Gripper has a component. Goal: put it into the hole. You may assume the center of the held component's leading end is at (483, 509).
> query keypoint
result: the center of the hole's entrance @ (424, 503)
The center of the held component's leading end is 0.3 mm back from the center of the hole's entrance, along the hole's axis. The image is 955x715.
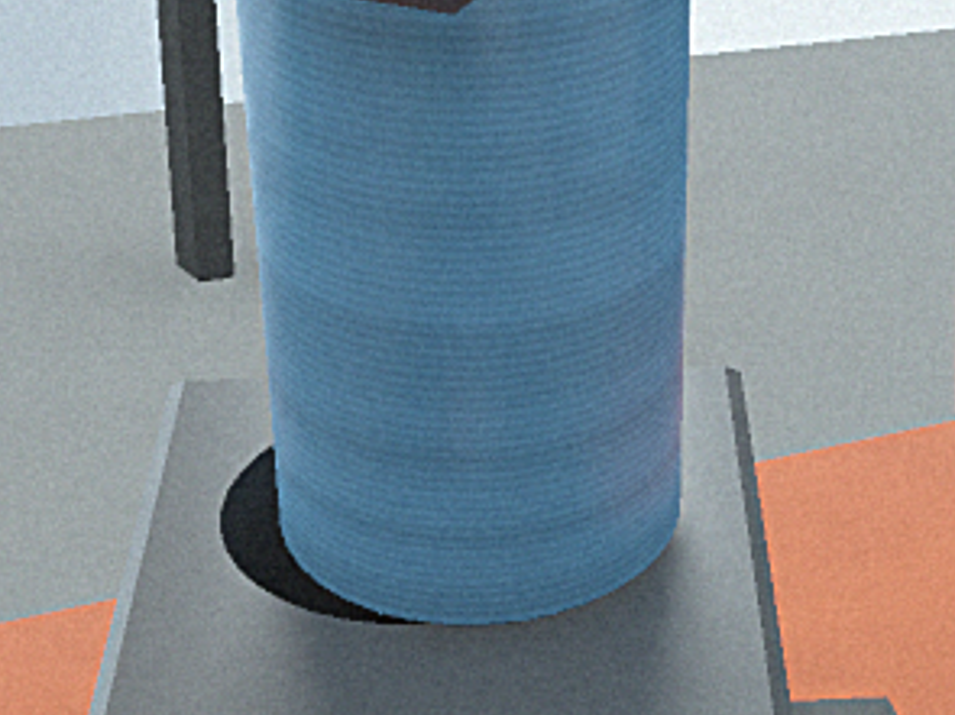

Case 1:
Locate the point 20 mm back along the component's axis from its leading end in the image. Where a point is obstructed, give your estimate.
(471, 149)

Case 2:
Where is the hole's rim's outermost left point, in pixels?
(220, 516)

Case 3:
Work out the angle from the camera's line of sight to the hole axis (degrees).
56 deg

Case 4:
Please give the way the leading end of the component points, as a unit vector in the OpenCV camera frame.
[-0.06, 0.86, 0.51]

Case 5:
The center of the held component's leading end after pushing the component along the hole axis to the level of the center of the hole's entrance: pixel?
(483, 514)

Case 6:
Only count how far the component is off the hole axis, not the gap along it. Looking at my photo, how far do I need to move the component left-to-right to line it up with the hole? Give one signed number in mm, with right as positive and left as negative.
-3 mm

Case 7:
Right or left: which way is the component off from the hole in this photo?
It's off to the right.

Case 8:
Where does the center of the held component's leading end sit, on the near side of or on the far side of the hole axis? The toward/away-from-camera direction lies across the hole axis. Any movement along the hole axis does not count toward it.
near side

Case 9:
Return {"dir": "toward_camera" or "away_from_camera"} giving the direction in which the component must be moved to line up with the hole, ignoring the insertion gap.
{"dir": "away_from_camera"}

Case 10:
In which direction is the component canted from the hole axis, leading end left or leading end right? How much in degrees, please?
0 deg

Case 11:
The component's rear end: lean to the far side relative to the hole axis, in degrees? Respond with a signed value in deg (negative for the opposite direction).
-1

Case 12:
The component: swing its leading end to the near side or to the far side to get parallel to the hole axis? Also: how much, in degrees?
near side, 1 deg
